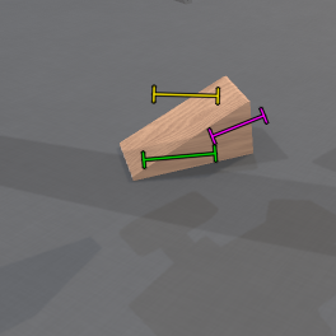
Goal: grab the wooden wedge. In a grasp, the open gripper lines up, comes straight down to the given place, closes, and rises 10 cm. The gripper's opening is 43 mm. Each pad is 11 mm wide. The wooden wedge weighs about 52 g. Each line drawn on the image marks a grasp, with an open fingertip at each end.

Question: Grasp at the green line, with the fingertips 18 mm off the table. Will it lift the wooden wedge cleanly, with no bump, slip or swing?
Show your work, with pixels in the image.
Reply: Open fingertips: (143, 159) and (215, 153)
Way in: clear.
Between the pads: nothing. They close 10 mm to the side of it.
Answer: No
